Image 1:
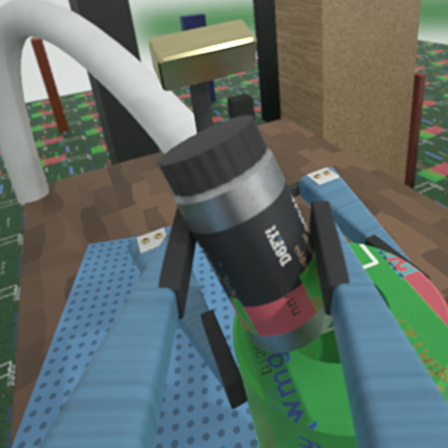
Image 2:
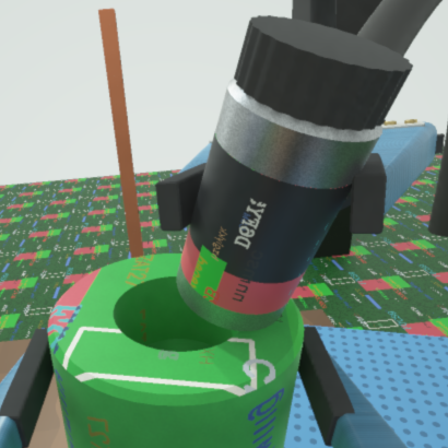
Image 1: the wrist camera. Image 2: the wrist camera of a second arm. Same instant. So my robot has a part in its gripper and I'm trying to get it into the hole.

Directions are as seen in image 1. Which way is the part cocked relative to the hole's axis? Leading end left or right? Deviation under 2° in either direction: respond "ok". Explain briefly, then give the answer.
Leading end at [294, 314]
50 mm back along its center line: [241, 210]
If it were straight, that would be at [278, 212]
The difference has a component of 38.8 px left
At about 2.82 px/mm, that's 38.8 / 2.82 = 13.8 mm
Its tail end leans asin(13.8 / 50) = 16° that way, so its leading end points right
Answer: right
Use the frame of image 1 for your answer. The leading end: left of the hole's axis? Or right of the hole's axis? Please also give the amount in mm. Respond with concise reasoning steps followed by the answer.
Leading end at [294, 314], hole at [332, 309]
Gap along the axis ≈ 7.4 mm
Pushed straight in, it lands at [296, 327]
Its miss has a component of 38.0 px left
Scale that way ≈ 2.44 px/mm
Offset = 38.0 / 2.44 = 15.6 mm
Answer: left, 15.6 mm
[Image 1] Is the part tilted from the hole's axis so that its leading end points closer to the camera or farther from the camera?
closer
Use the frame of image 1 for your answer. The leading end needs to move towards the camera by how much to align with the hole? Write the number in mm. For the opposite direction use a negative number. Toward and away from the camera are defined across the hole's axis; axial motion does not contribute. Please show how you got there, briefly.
Image 1: leading end at [294, 314], hole at [332, 309]
Image 2: leading end at [229, 290], hole at [179, 308]
Let g be the gap along the axis, d the offset away from image 1's camera, and s the offset to the right in image 1
s ≈ -15.6 mm
In image 1 it looks -1.3 mm out along the axis: 0.65 g + 0.76 d + 0.05 s = -1.3
In image 2 it looks 6.2 mm out along the axis: 0.83 g - 0.51 d + 0.23 s = 6.2
Solving: g = 7.5 mm, d = -7.1 mm
Answer: -7.1
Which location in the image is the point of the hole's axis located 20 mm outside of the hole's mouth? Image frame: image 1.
[329, 274]
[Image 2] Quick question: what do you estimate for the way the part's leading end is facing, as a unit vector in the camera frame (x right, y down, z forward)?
[-0.19, 0.73, 0.66]
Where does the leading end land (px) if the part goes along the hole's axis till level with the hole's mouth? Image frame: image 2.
[227, 308]
